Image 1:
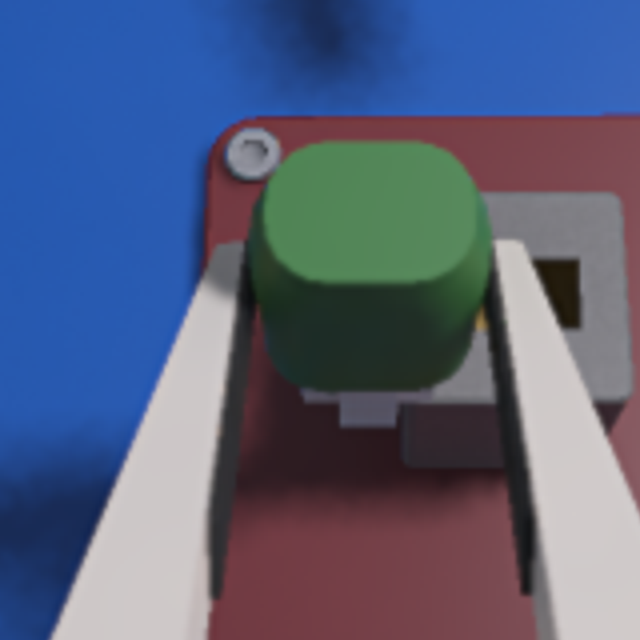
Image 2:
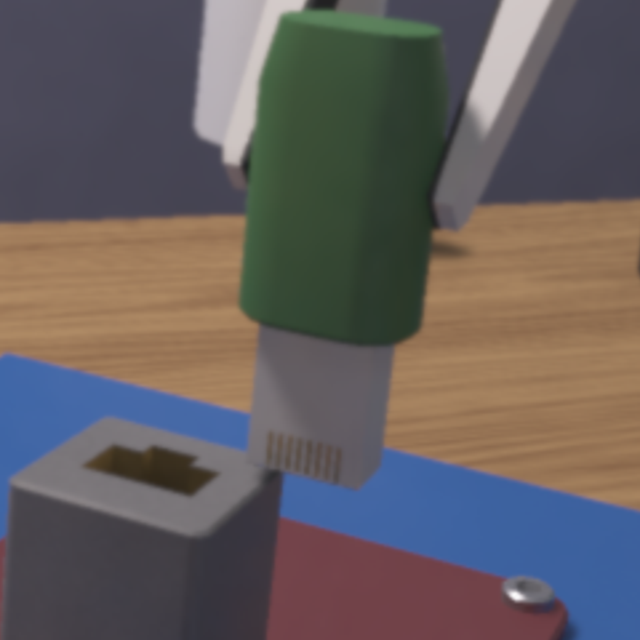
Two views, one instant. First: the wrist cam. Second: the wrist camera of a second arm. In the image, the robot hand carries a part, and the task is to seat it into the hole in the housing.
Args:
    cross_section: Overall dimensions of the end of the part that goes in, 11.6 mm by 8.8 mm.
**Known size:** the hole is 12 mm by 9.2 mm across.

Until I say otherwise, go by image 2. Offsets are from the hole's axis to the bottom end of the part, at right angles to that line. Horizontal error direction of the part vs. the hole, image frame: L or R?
R

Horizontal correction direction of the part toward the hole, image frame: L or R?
L

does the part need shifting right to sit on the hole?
no

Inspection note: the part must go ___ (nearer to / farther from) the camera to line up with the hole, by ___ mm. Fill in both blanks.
Nearer to, 1.5 mm

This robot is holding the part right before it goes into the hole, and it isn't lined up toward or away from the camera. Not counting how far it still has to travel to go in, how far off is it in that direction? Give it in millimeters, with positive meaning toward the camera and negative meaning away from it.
-1.5 mm
